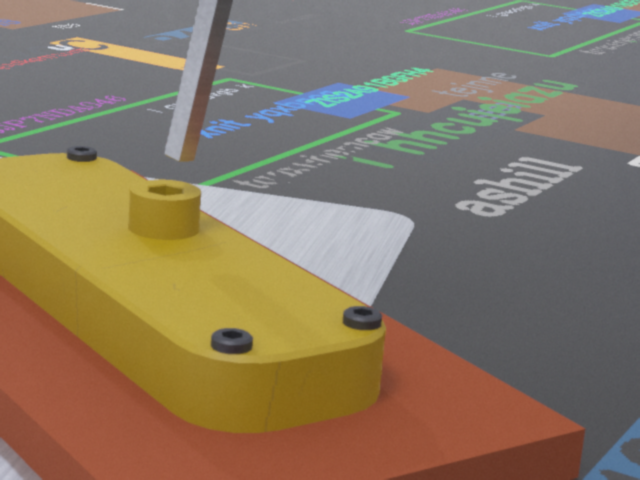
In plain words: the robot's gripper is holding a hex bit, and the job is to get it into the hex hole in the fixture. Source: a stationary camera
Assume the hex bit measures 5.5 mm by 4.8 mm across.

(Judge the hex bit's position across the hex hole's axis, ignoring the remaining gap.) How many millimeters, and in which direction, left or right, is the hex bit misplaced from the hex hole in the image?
2 mm, right

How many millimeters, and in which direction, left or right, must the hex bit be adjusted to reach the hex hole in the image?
2 mm, left

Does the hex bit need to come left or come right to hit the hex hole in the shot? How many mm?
Left, 2 mm

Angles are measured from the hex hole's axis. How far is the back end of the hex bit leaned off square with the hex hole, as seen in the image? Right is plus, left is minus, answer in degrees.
9°

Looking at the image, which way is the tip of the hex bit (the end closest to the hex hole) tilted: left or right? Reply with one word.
left

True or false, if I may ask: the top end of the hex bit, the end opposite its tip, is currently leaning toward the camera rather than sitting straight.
True

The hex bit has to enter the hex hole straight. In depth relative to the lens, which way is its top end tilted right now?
Toward the lens

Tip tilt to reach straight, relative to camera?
11° toward the camera.

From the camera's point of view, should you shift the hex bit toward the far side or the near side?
The far side
